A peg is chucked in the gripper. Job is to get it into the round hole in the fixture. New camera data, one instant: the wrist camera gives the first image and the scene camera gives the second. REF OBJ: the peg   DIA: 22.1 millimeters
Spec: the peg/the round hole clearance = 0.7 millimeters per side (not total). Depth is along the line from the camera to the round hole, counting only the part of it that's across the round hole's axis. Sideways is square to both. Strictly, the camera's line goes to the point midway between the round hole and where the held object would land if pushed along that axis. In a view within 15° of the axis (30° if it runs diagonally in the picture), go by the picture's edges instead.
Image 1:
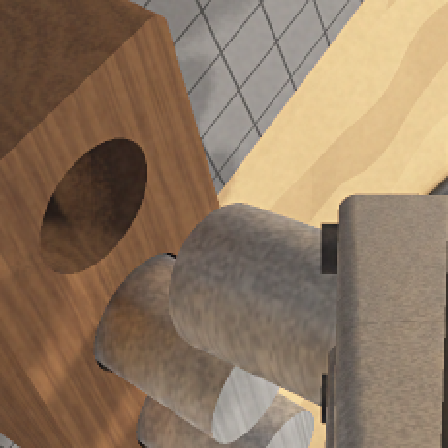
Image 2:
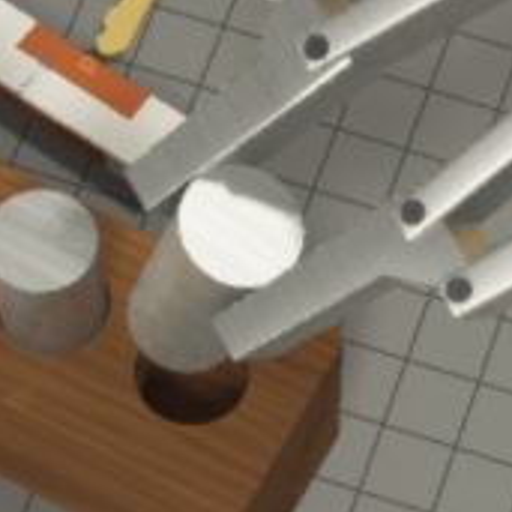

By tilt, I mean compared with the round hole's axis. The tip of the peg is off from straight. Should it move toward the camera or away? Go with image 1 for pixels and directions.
toward

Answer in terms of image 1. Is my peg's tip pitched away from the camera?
Yes.

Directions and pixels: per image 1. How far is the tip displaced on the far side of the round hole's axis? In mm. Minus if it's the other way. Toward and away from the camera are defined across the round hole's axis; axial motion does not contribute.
0.4

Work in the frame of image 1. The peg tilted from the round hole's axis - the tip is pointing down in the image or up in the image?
down

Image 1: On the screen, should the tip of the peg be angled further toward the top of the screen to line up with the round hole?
Yes
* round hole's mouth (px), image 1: (96, 206)
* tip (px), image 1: (225, 275)
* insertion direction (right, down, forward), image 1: [-0.81, -0.38, 0.45]
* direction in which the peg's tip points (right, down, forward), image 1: [-0.75, -0.18, 0.64]
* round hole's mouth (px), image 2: (191, 372)
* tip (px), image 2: (184, 317)
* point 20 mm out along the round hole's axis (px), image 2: (188, 326)
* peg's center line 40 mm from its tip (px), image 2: (230, 243)
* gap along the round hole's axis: 25.3 mm
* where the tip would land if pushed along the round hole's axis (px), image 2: (189, 375)
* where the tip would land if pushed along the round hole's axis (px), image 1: (100, 203)
